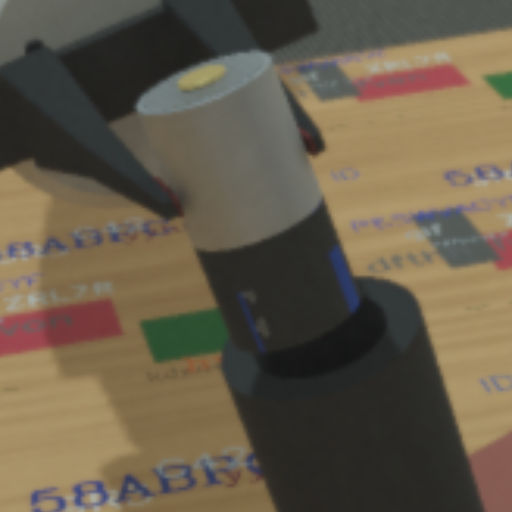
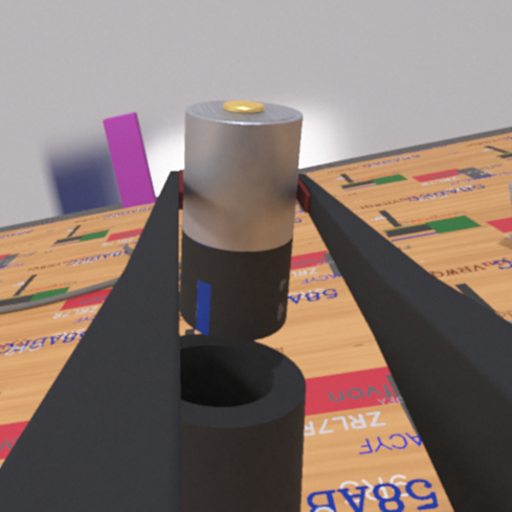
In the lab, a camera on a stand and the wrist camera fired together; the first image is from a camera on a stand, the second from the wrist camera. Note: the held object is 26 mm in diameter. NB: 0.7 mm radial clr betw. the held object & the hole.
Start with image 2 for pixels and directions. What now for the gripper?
Swing the held object's tail end 9° farther from the camera, pivoting on its leading end. Shift the held object 3.8 mm left and 9.1 mm closer to the camera. Then push it straight in.
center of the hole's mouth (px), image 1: (319, 336)
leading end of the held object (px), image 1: (296, 318)
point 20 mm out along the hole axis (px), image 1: (290, 252)
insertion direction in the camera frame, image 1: [0.30, 0.81, 0.50]
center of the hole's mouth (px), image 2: (214, 373)
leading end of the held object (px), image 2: (232, 310)
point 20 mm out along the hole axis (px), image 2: (216, 288)
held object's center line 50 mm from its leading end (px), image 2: (243, 109)
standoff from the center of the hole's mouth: 11.3 mm
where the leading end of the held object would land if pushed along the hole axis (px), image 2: (230, 355)
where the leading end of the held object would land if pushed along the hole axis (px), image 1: (313, 365)
